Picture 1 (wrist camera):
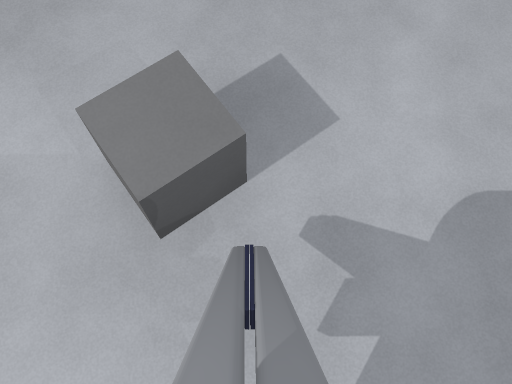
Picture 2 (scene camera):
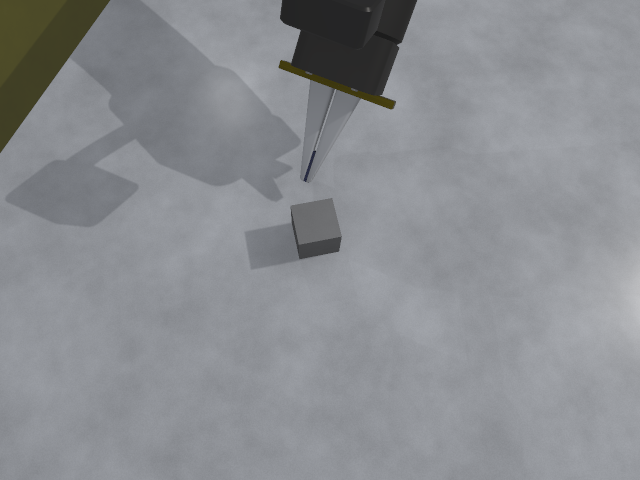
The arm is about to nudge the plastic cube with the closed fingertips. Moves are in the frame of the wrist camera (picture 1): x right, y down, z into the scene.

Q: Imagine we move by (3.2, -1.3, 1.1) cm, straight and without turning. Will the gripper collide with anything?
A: No.

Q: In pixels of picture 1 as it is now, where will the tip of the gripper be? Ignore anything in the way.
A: (364, 200)

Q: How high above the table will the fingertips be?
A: 1.7 cm

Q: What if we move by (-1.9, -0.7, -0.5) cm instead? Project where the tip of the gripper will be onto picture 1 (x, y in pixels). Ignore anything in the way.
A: (172, 227)

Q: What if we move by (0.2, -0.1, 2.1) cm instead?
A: (256, 241)

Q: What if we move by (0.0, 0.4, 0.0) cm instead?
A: (249, 268)

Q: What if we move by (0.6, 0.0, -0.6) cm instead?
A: (272, 256)
